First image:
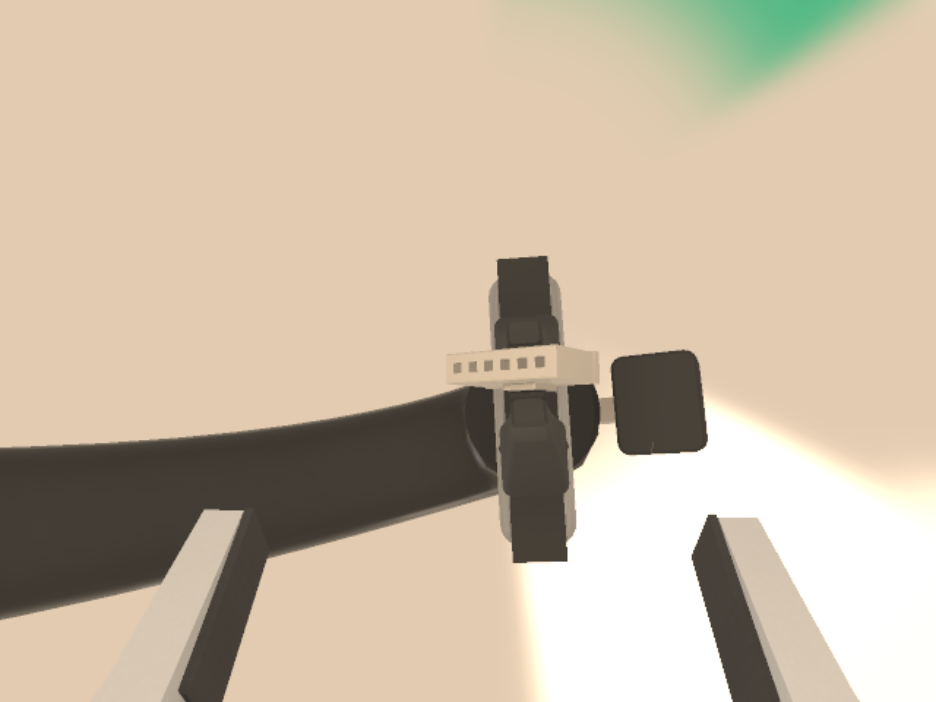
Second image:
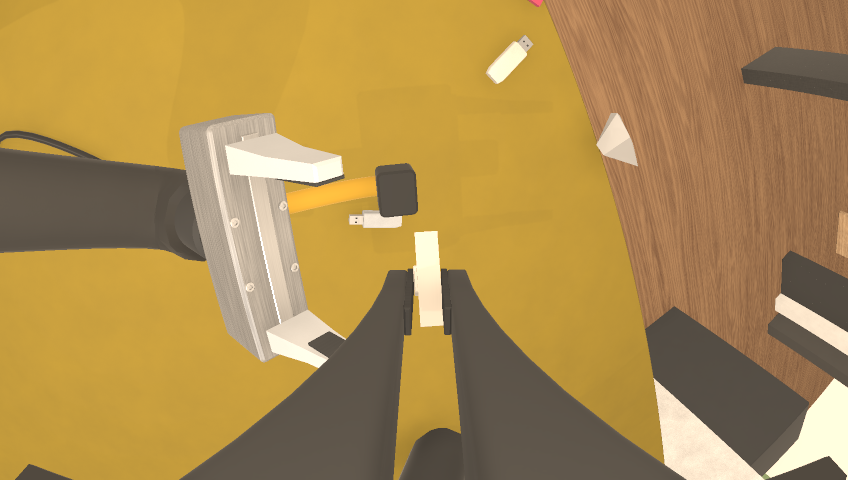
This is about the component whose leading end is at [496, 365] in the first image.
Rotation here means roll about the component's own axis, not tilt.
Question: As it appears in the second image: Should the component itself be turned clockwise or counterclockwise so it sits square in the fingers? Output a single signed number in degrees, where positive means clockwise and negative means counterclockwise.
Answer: 3

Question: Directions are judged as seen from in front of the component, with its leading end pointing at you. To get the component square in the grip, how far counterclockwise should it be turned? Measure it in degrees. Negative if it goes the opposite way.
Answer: 3

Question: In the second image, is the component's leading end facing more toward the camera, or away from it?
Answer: Away

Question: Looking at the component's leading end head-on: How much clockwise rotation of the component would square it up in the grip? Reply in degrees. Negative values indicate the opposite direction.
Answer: -3

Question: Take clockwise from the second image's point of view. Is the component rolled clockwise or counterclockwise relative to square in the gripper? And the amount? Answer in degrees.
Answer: Counterclockwise, 3°
